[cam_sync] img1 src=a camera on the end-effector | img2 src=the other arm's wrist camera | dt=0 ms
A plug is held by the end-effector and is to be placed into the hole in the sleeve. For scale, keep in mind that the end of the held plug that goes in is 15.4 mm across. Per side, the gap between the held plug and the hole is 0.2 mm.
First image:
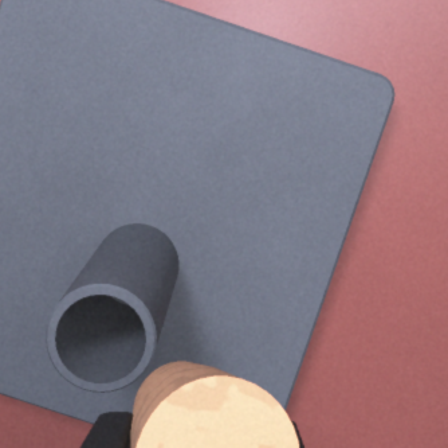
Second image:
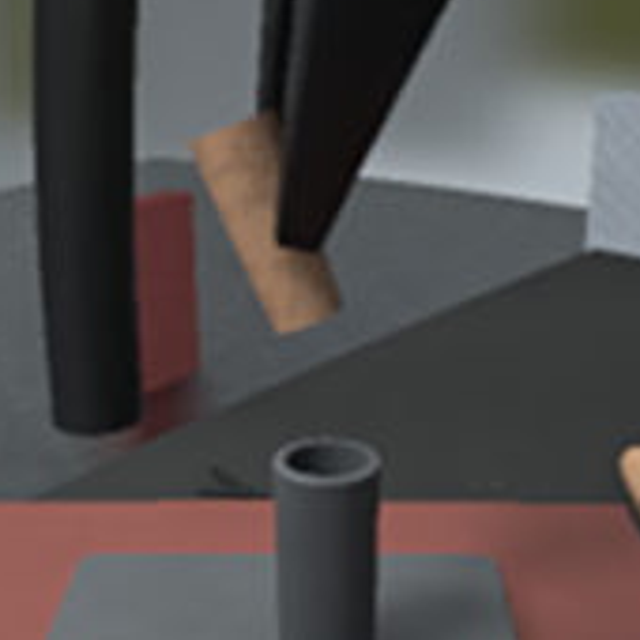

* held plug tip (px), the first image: (179, 410)
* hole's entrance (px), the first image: (100, 339)
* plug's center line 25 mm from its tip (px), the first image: (201, 441)
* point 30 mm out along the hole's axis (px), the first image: (56, 428)
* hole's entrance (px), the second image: (326, 459)
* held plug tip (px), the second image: (309, 317)
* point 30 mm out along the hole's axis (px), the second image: (327, 298)
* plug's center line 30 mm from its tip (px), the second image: (248, 168)
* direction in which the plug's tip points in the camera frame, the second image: [0.35, 0.84, 0.42]
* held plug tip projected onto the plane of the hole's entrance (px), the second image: (309, 426)
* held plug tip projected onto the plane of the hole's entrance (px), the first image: (191, 348)
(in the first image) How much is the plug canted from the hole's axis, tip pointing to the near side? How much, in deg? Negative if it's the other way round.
-21
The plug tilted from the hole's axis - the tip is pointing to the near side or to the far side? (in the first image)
far side
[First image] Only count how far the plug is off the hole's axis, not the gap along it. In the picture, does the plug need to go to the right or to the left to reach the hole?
It needs to go to the left.
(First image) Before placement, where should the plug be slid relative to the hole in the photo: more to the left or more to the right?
It should be slid more to the left.
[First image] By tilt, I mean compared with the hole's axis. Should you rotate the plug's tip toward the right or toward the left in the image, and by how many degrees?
Toward the right, 4°
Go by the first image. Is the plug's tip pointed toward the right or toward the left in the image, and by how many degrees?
Toward the left, 4°
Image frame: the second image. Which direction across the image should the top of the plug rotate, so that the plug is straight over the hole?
Right
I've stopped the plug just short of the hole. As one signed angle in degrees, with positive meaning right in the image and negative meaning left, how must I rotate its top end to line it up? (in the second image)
21°
